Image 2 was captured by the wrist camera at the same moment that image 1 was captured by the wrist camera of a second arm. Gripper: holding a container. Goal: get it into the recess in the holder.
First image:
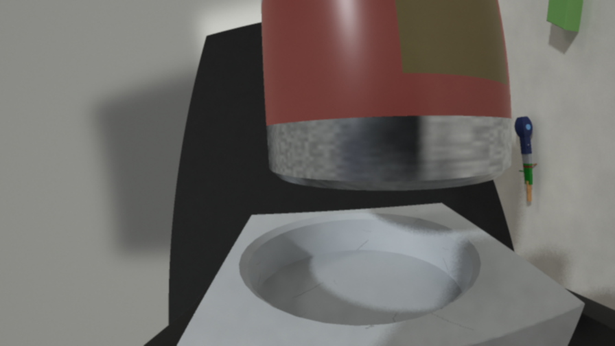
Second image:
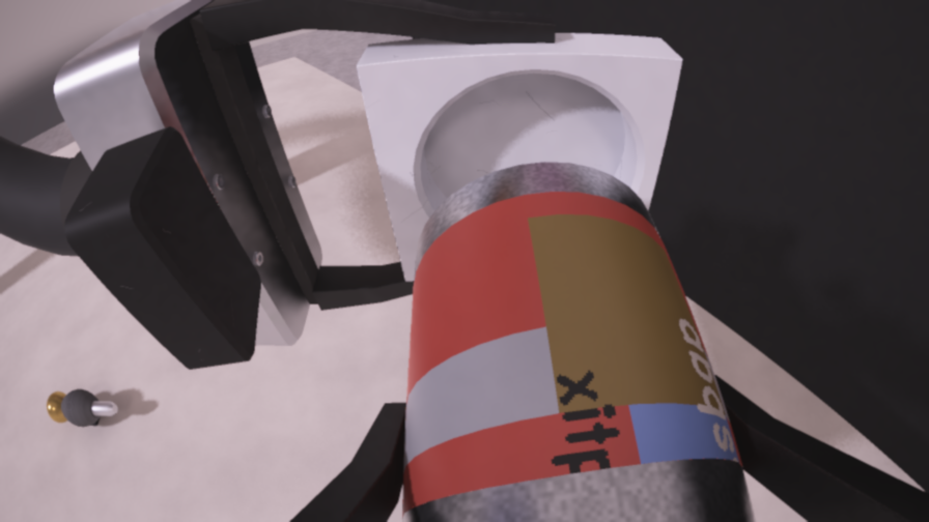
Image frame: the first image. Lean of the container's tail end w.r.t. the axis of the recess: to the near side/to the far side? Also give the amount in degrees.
1° to the far side

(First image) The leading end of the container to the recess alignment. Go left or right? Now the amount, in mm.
9 mm left

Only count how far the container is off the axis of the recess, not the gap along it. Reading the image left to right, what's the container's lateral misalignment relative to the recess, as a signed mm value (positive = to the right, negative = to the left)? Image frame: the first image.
+9 mm
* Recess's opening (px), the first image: (360, 249)
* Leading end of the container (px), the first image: (390, 166)
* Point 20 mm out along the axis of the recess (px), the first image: (359, 183)
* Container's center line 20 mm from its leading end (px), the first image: (387, 94)
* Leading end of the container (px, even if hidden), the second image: (536, 257)
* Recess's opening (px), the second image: (531, 178)
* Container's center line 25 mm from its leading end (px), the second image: (549, 332)
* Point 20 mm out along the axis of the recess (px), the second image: (539, 222)
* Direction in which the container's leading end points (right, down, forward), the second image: [-0.03, -0.74, 0.67]
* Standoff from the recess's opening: 24 mm
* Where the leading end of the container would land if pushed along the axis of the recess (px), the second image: (528, 201)
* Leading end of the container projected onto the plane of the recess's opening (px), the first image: (389, 247)
